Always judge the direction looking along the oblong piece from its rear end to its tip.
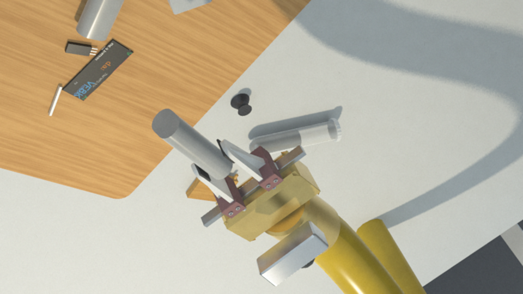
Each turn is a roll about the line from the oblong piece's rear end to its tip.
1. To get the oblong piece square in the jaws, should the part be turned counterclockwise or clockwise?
counterclockwise
